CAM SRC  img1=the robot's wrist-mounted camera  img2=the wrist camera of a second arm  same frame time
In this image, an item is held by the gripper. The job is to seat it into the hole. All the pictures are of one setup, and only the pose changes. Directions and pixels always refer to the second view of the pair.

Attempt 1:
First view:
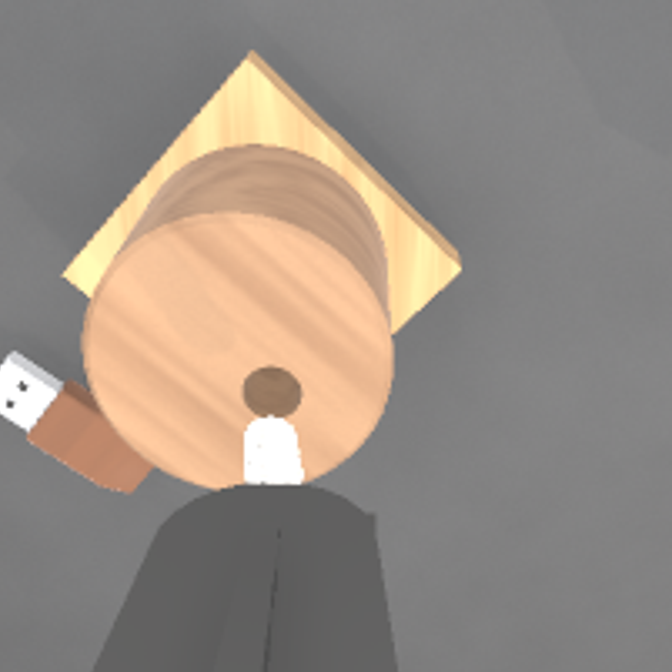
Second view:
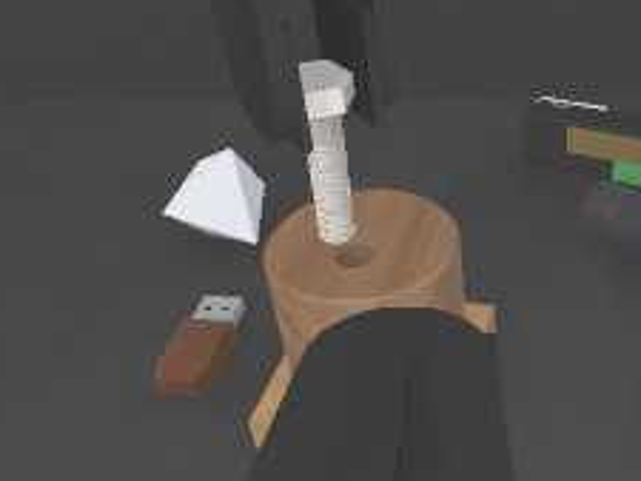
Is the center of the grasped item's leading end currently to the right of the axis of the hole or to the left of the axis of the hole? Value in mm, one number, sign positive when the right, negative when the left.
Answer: -2.9
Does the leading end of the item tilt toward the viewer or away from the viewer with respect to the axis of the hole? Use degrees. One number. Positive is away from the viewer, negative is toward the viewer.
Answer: +7
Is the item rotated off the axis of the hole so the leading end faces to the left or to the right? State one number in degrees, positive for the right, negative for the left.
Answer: -2
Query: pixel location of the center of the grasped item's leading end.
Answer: (337, 232)

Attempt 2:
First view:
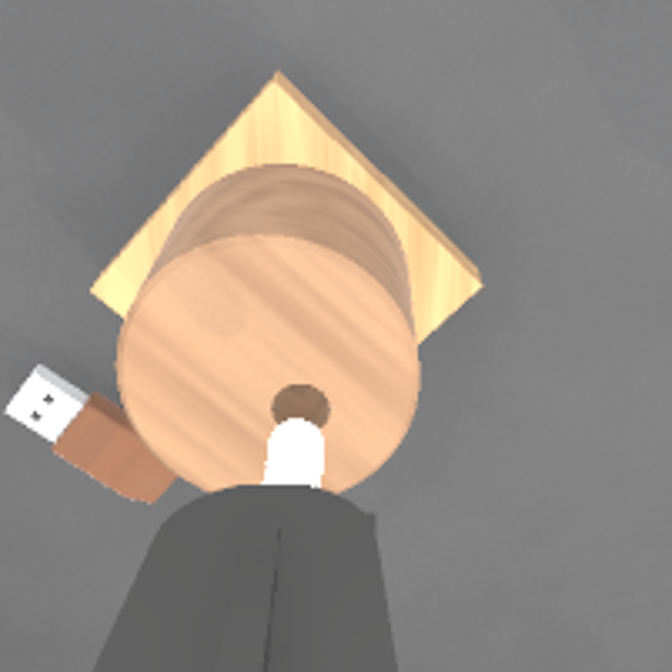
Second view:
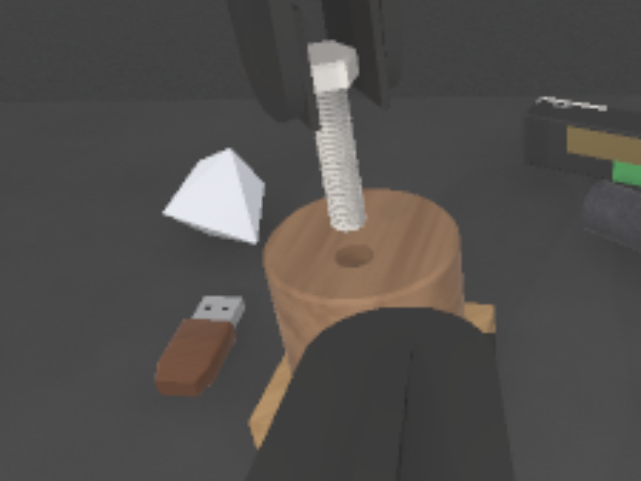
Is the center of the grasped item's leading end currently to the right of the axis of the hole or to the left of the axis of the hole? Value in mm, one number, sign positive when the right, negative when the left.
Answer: 0.0
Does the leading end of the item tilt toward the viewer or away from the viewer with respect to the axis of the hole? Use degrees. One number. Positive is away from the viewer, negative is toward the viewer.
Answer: 0
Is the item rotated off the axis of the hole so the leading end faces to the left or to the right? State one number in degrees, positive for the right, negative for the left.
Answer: 0
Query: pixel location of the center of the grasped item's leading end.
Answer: (348, 222)

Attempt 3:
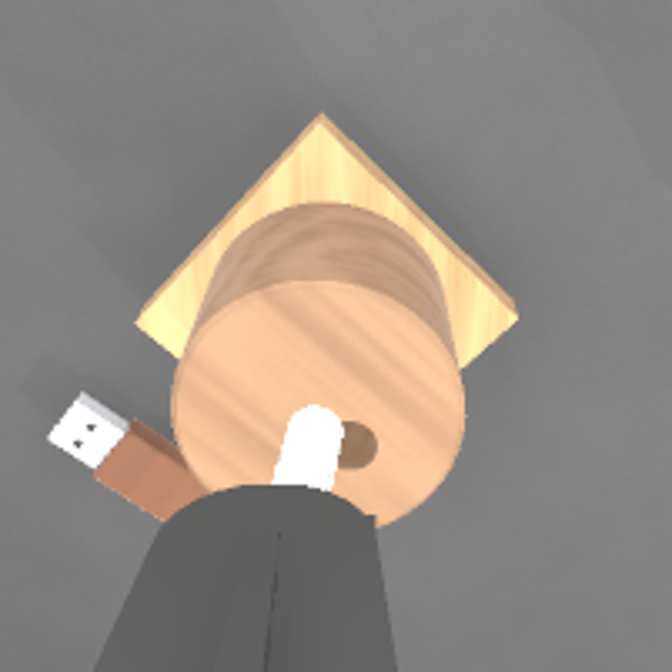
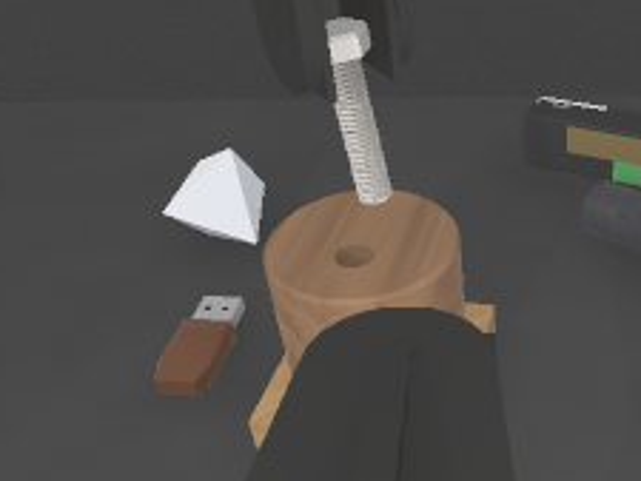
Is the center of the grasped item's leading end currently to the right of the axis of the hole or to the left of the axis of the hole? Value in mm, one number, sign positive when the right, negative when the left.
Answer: +7.0
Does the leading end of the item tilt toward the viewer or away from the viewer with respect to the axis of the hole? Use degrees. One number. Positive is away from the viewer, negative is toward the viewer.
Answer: -4
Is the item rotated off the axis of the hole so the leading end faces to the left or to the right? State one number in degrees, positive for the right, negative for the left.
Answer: +6
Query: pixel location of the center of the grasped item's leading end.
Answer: (375, 196)

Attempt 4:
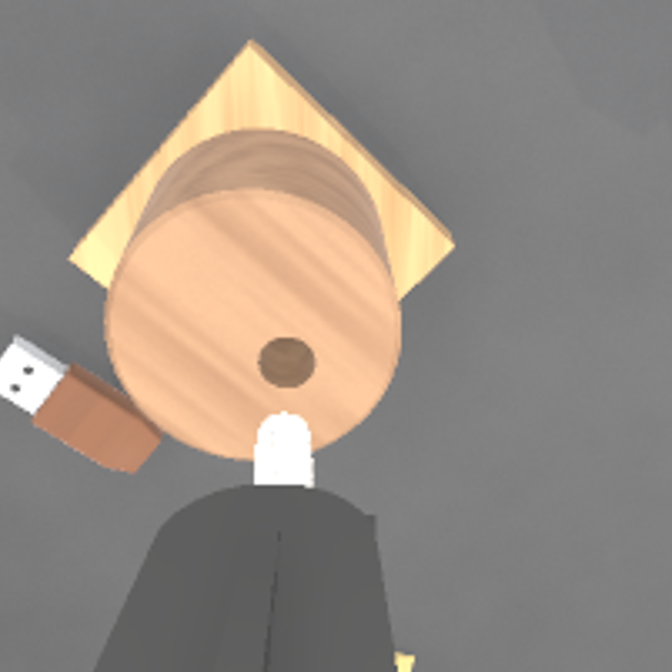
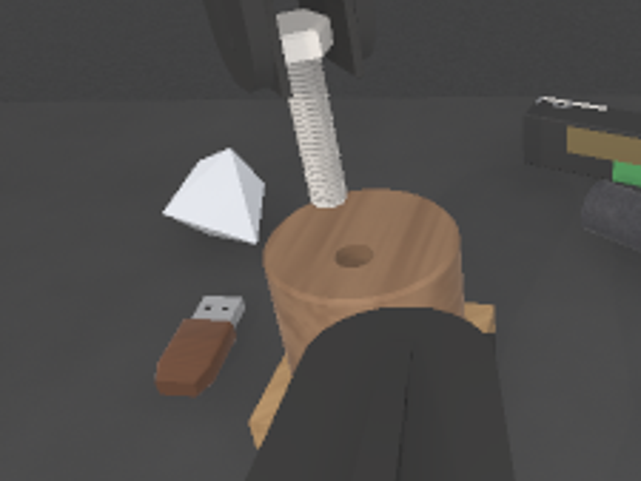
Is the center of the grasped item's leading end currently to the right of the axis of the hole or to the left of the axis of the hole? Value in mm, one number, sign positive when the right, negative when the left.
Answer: -3.3
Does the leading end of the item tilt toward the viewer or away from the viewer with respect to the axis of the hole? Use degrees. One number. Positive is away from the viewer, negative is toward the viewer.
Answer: +1
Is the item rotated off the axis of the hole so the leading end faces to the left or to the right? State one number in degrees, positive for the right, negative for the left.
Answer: +1
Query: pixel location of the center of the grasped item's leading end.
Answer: (329, 198)
